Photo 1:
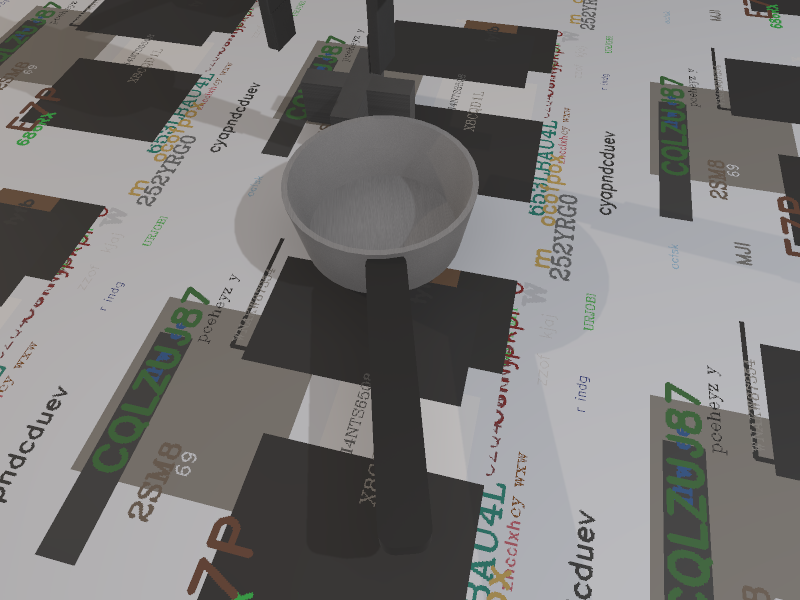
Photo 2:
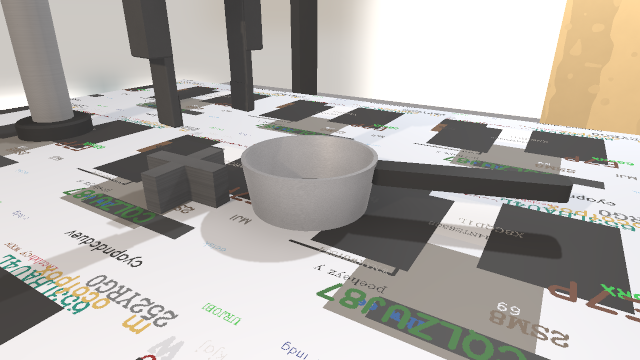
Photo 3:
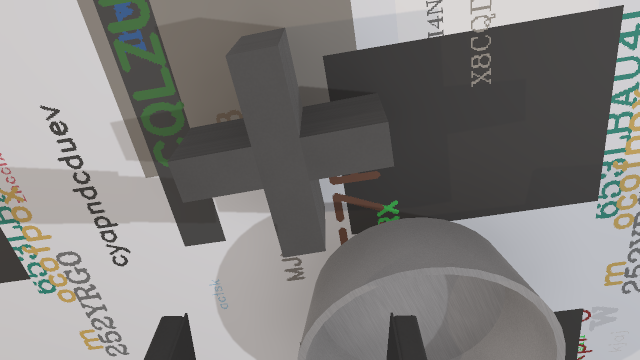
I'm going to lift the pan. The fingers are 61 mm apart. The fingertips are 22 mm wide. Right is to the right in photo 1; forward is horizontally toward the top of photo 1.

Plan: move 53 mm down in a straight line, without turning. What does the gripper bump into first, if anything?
The pan
